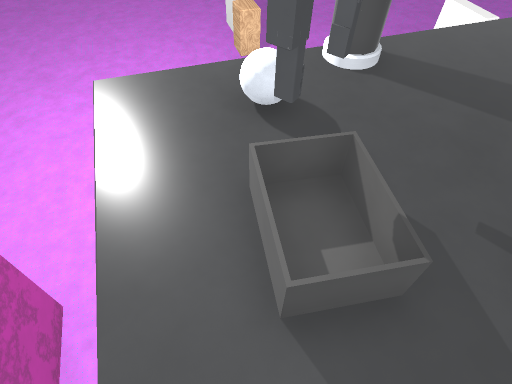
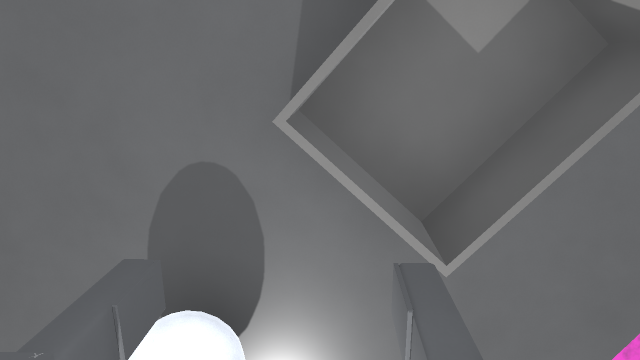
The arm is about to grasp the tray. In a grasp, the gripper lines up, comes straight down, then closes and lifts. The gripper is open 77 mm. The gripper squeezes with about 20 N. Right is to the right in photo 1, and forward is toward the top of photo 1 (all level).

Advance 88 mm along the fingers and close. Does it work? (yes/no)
no
